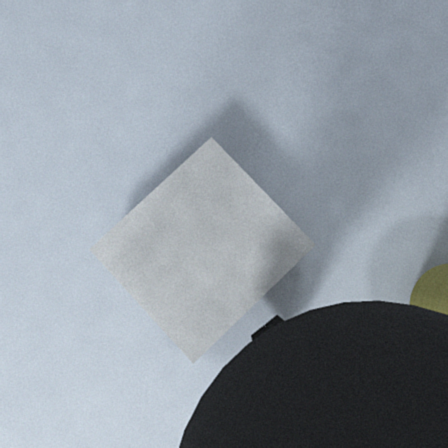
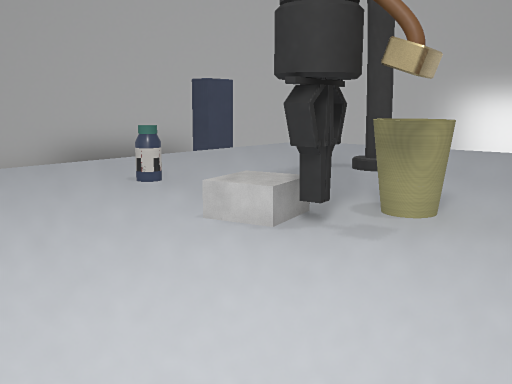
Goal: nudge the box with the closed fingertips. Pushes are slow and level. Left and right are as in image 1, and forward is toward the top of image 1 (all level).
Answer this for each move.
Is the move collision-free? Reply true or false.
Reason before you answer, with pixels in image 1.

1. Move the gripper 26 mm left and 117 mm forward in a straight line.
Path of the gripper's tip: (276, 341) to (229, 137)
Height above the table: 22 mm to 22 mm
After 16 mm, a finger hits the box at (246, 312).
Answer: false
